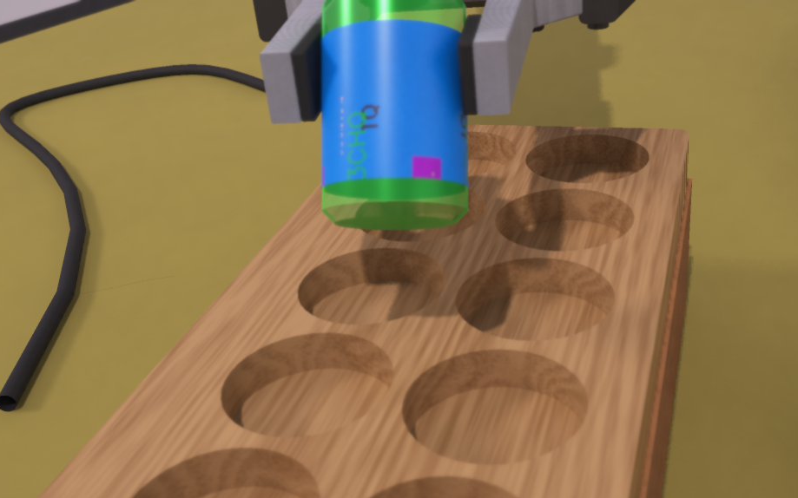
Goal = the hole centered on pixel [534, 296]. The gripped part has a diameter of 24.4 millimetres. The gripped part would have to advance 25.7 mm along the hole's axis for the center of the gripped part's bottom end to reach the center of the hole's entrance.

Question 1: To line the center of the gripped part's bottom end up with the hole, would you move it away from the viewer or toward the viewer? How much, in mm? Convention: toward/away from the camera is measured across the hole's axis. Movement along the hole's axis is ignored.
away, 15.2 mm
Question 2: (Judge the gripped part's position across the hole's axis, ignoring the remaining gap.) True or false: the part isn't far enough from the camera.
True
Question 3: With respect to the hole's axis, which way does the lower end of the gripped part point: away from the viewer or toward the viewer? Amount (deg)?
toward, 34°
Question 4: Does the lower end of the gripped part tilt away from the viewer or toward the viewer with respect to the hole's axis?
toward
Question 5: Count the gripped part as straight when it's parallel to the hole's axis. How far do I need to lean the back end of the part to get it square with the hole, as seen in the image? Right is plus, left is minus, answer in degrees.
-4°
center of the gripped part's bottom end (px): [395, 223]
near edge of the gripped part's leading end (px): [392, 215]
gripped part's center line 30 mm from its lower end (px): [394, 47]
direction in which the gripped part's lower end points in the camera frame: [0.01, 1.00, -0.07]
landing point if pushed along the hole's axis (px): [410, 350]
